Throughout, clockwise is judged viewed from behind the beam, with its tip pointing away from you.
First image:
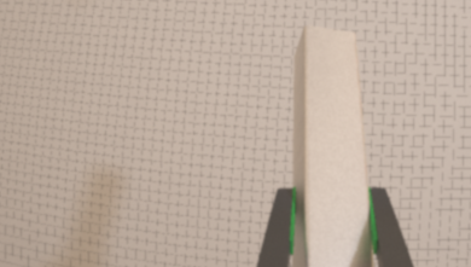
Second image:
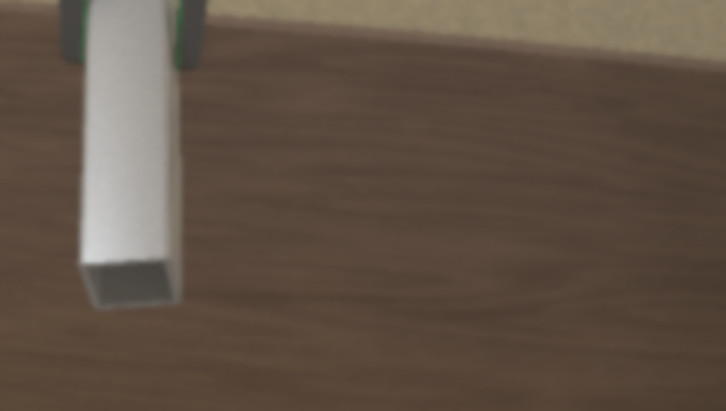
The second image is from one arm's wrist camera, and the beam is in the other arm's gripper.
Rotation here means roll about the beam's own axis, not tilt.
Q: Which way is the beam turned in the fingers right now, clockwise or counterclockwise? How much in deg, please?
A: Clockwise, 13.6 degrees

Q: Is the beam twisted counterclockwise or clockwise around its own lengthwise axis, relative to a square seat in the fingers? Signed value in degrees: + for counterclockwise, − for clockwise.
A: -13.6
